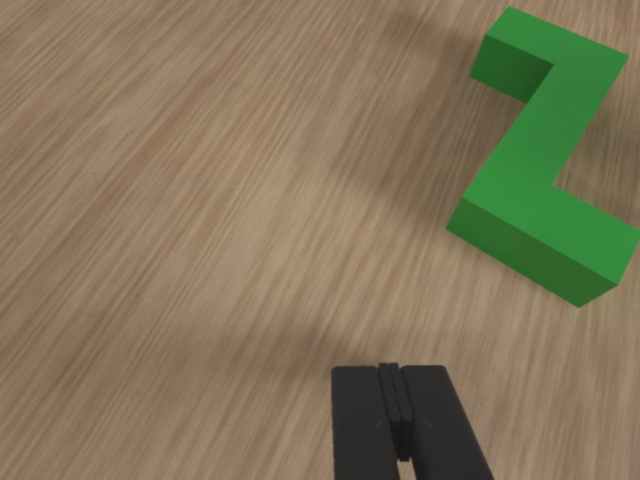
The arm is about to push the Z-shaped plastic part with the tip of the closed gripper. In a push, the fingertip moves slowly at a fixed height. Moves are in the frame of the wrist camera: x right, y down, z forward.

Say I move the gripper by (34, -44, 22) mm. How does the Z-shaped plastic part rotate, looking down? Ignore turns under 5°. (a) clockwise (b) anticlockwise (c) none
c

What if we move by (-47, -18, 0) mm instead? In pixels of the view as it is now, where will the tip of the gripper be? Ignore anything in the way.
(184, 305)

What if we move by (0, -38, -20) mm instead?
(403, 213)

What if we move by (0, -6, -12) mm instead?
(395, 369)
